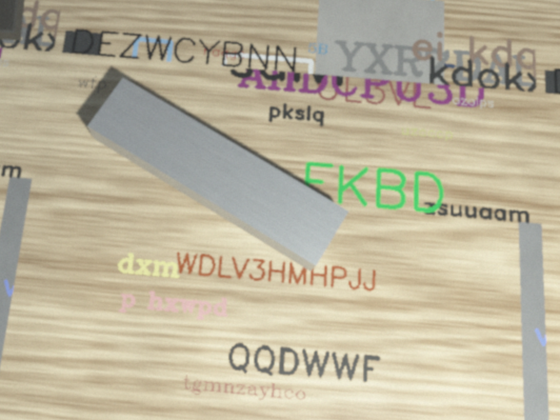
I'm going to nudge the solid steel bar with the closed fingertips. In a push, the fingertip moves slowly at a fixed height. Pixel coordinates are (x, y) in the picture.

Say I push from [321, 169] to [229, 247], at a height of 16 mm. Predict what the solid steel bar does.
It slides, and turns clockwise by about 35° (seen from above).
